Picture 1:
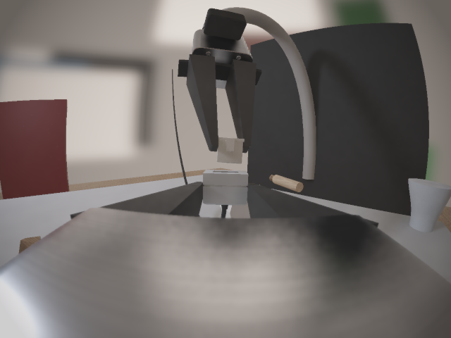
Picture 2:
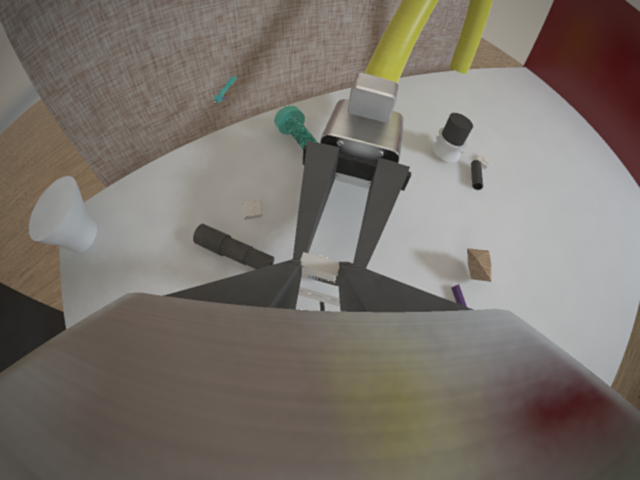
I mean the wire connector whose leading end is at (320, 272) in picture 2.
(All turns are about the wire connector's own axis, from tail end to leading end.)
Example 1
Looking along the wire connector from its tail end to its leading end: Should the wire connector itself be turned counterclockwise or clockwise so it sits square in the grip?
Counterclockwise
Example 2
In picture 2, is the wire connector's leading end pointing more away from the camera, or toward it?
Away
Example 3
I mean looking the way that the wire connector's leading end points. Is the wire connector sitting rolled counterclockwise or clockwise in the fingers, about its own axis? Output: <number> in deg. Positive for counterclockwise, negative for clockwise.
-15
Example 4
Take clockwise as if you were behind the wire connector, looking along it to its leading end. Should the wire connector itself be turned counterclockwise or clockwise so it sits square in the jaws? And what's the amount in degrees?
Counterclockwise, 15 degrees
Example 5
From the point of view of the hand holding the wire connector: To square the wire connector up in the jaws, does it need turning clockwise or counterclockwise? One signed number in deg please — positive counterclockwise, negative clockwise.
+15
